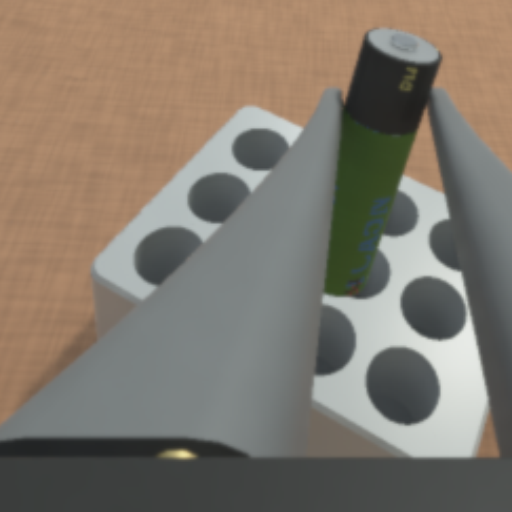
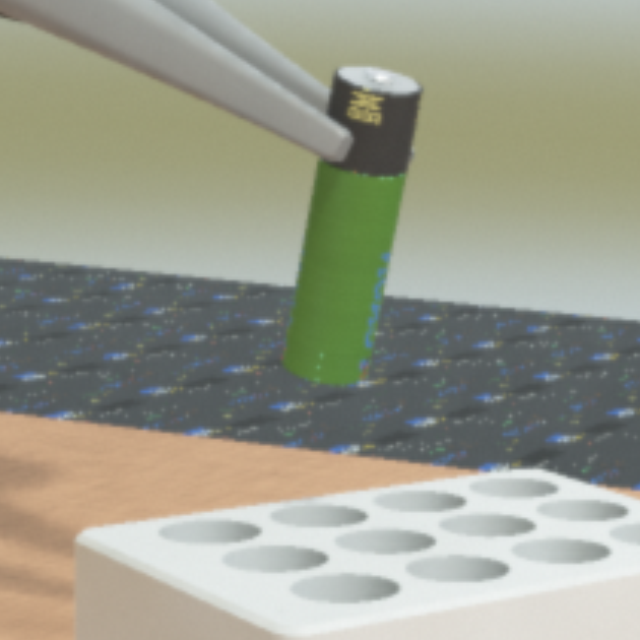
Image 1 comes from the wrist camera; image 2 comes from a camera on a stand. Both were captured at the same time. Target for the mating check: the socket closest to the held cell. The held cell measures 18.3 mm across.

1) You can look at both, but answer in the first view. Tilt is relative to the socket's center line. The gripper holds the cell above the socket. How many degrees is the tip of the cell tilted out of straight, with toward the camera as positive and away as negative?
+15°
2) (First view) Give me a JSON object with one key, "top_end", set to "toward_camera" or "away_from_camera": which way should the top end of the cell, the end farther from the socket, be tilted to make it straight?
{"top_end": "toward_camera"}
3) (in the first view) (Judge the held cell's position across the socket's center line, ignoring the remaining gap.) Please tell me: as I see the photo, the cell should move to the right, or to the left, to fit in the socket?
To the right
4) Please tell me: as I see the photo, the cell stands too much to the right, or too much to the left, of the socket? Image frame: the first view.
Too much to the left
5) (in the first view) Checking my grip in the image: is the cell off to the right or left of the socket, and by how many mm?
Left, 1.1 mm
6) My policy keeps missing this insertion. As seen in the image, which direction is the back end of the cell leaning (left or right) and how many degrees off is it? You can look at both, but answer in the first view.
Right, 3 degrees
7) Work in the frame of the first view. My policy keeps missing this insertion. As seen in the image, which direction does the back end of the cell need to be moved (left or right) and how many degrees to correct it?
Left, 3 degrees
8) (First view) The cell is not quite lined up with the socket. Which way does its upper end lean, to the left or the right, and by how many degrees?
To the right, 3°
